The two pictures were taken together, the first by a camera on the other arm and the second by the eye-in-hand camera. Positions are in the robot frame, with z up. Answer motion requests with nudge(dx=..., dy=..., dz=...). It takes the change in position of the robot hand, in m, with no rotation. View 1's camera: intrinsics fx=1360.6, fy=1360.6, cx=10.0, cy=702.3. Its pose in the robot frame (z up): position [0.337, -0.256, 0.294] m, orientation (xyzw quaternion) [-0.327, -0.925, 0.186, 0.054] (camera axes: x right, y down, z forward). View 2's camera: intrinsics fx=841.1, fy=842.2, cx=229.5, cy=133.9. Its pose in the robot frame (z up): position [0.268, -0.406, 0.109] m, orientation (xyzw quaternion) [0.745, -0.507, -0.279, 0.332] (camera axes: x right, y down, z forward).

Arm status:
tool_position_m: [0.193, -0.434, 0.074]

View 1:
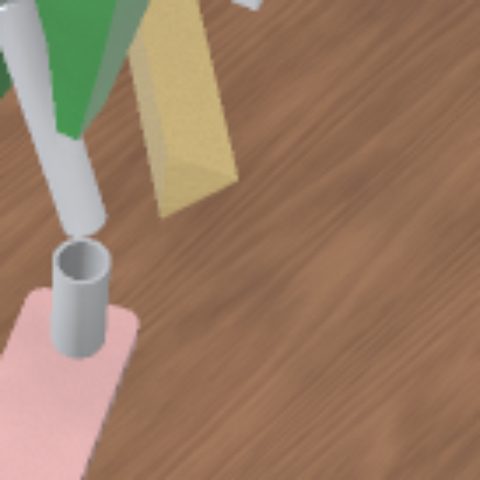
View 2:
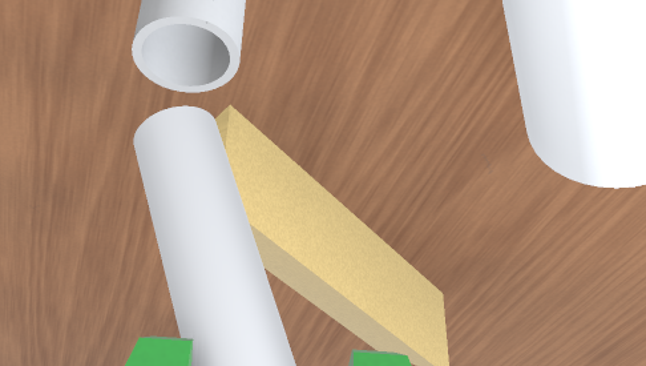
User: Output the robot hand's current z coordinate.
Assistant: 0.074
